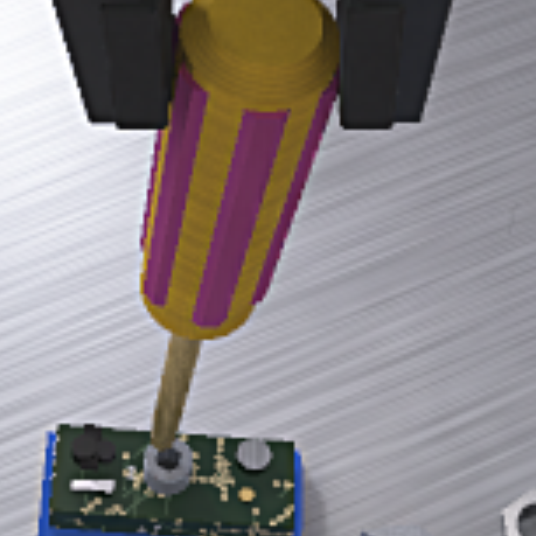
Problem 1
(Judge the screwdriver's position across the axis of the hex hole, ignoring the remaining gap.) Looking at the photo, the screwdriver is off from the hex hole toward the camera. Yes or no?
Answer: No

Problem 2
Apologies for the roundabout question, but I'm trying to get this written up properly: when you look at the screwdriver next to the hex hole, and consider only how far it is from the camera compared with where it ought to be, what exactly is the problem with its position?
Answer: It's too far from the camera

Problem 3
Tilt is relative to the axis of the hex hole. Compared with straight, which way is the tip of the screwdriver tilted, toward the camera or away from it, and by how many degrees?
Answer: Away from the camera, 4.8°

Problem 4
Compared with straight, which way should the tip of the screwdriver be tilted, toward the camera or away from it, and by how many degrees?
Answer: Toward the camera, 4.8°

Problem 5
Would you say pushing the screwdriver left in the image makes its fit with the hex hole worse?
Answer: Yes

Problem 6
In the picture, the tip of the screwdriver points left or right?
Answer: left

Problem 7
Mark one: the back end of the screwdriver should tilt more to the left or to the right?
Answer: left

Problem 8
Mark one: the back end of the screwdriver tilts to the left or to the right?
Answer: right
